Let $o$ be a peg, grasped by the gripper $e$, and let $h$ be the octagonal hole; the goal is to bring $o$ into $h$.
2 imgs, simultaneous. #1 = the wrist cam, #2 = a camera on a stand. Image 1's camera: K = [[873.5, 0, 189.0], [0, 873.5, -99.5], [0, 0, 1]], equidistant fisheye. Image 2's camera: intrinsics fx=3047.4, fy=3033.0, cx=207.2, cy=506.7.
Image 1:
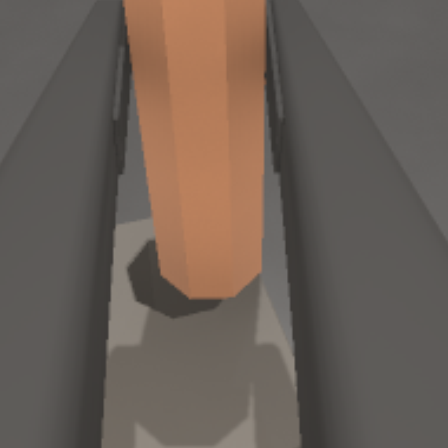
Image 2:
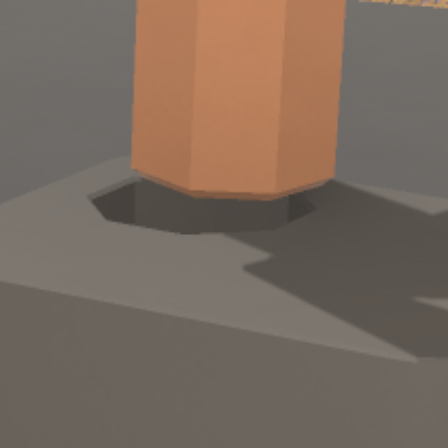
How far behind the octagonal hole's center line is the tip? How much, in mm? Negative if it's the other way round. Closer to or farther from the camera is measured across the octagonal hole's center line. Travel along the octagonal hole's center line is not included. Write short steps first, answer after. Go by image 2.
Image 2: tip at [232, 169], octagonal hole at [201, 202]
Image 1: tip at [210, 259], octagonal hole at [180, 272]
Let g be the gap along the axis, d the offset away from image 2's camera, and s the offset to the right in image 2
s ≈ 3.2 mm
In image 2 it looks 3.7 mm out along the axis: 0.96 g + 0.27 d = 3.7
In image 1 it looks 6.8 mm across the axis (right is positive): 0.74 d + 0.67 s = 6.8
Solving: g = 2.1 mm, d = 6.3 mm
So: 6.3
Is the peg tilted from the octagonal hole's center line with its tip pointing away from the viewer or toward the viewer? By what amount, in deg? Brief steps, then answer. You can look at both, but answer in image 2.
Tip at [232, 169]
10 mm back along its center line: [236, 80]
If it were straight, that would be at [234, 78]
The difference has a component of 1.5 px toward the viewer
At about 2.2 px/mm, that's 1.5 / 2.2 = 0.7 mm
Its top leans asin(0.7 / 10) = 4° that way, so its tip points away from the viewer
So: 4° away
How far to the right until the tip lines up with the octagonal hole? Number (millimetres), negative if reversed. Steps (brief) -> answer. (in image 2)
Tip at [232, 169], octagonal hole at [201, 202]
Gap along the axis ≈ 2.1 mm
Pushed straight in, it lands at [231, 187]
Its miss has a component of 30.2 px to the right
Scale that way ≈ 9.33 px/mm
Offset = 30.2 / 9.33 = 3.2 mm
So: -3.2
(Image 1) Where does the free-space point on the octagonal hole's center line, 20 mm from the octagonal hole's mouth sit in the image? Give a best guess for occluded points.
[177, 216]
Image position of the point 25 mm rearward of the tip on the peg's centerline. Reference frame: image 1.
[206, 192]
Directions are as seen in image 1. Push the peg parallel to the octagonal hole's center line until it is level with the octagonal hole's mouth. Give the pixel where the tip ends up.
[210, 264]
